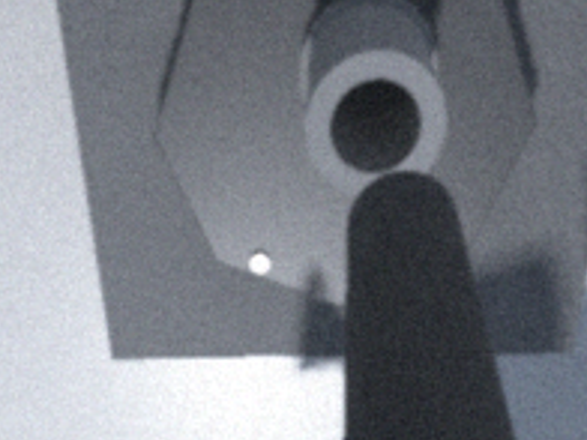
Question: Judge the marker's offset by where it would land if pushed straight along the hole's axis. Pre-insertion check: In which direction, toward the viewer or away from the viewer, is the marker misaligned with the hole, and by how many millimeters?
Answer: Toward the viewer, 2.2 mm
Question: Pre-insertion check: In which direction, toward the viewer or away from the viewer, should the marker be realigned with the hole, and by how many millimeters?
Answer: Away from the viewer, 2.2 mm
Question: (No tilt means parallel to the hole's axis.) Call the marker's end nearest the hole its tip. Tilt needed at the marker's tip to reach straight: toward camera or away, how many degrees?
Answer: Toward, 3°
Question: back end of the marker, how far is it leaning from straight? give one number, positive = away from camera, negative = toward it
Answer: -3°
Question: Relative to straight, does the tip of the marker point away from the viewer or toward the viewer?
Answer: away
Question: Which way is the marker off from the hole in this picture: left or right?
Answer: right
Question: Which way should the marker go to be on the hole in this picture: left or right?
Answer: left
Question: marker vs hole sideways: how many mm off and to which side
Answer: 2.1 mm, right
